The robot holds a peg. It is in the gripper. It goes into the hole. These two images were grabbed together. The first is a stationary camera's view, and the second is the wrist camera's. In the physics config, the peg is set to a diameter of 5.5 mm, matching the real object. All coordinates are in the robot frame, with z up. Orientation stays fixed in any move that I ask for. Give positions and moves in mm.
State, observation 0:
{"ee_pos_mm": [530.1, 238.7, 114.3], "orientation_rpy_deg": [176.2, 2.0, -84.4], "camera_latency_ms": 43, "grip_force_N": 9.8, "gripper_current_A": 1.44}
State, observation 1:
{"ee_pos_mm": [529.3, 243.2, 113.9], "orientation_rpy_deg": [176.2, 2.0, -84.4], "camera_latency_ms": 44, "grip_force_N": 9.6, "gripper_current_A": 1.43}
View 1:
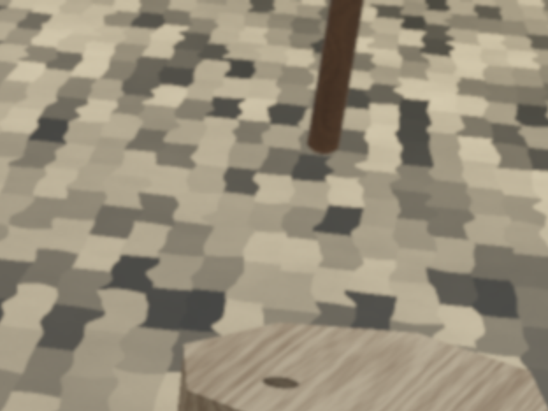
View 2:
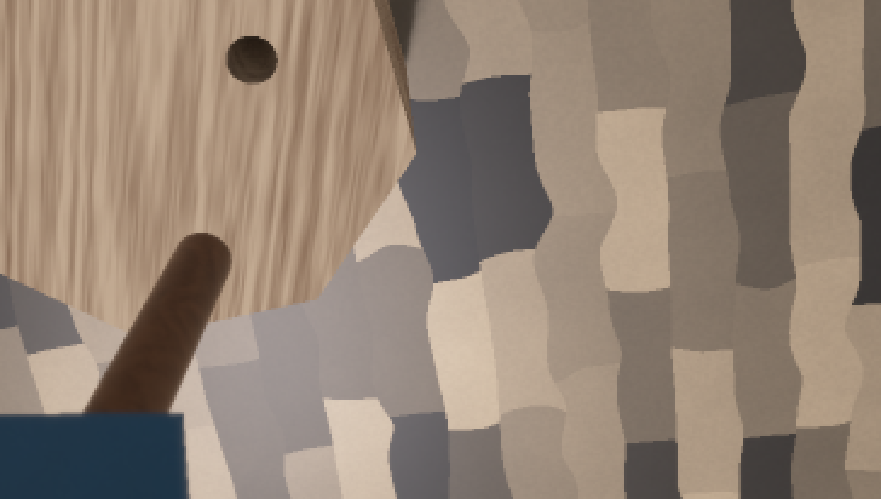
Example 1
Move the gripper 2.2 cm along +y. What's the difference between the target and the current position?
[0.0, 22.0, 0.0]
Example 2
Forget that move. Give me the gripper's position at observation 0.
[530.1, 238.7, 114.3]
